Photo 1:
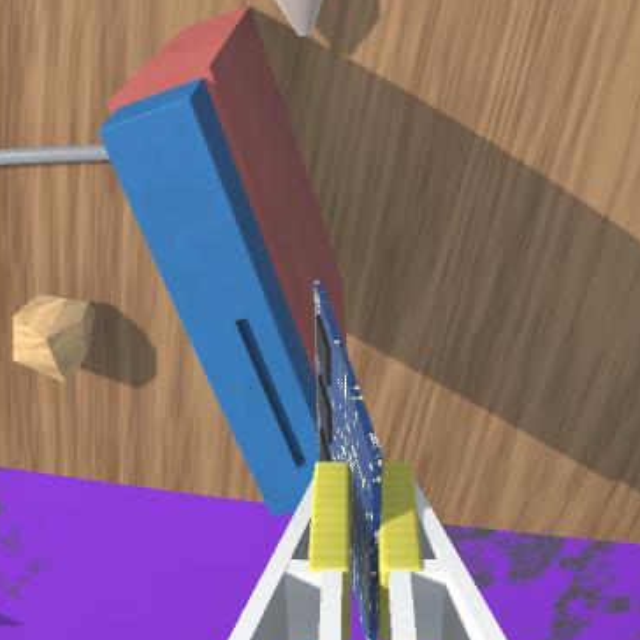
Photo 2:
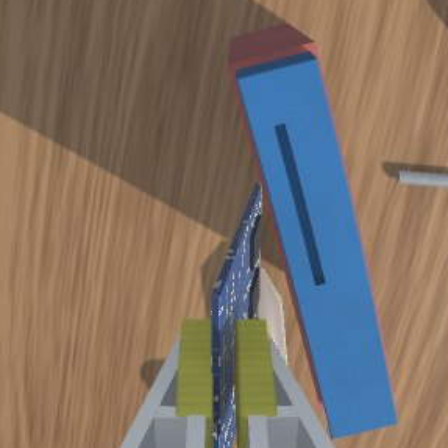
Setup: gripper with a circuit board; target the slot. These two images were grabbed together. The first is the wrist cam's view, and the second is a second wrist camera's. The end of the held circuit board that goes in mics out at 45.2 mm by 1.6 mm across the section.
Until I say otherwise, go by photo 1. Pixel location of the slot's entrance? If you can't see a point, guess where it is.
(273,398)
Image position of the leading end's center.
(319,369)
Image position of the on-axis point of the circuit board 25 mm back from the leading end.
(336,430)
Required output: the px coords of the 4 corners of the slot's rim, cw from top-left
(234,321), (246,317), (308,466), (297,469)
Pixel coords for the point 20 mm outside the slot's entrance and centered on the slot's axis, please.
(269,448)
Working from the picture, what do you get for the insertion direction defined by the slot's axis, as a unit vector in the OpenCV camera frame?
[-0.03, -0.60, 0.80]
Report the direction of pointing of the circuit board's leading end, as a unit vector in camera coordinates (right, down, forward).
[-0.17, -0.56, 0.81]
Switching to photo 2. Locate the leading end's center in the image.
(257,264)
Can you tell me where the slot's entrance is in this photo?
(301,207)
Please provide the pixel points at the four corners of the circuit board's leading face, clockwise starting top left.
(256,183), (262,183), (258,338), (252,337)
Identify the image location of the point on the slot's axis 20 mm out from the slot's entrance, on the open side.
(307,232)
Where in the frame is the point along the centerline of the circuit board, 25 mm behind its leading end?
(244,307)
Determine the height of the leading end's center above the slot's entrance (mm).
8 mm
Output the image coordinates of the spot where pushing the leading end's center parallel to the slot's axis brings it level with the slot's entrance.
(256,253)
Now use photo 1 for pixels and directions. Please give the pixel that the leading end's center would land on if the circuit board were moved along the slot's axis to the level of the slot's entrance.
(319,350)
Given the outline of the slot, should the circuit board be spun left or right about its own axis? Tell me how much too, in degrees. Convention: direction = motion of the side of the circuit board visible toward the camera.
Left, 16°
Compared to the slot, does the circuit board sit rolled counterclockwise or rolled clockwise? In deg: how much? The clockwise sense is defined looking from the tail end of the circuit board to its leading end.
Clockwise, 16°
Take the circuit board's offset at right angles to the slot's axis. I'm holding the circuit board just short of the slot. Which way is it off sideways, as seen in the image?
Right.
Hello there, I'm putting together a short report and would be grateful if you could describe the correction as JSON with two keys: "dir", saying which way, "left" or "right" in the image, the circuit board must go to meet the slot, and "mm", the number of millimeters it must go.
{"dir": "left", "mm": 11}
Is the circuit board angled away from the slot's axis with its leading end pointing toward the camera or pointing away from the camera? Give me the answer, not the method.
Away
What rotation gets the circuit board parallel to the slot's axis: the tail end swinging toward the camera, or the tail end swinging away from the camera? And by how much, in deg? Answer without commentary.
Away, 3°
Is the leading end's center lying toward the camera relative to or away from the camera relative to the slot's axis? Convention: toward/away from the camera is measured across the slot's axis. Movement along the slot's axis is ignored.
Toward
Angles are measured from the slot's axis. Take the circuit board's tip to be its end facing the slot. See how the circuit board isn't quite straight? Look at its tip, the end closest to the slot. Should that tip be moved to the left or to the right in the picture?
Right
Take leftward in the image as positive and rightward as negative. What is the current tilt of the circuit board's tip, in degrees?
8°
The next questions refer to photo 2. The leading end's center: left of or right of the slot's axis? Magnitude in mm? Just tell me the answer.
Left, 14 mm
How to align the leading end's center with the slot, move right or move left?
Right
